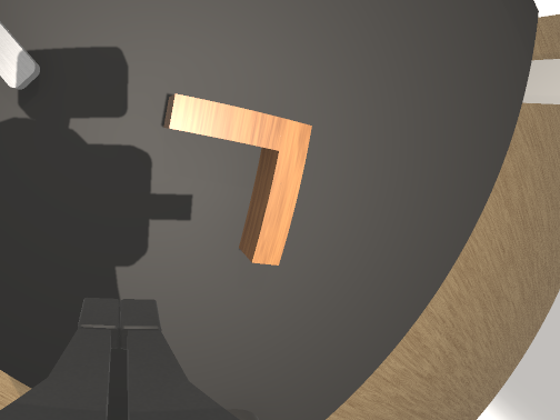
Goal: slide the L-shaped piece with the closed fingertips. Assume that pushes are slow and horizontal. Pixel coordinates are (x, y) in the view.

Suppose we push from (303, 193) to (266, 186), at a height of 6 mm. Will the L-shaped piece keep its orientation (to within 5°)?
No
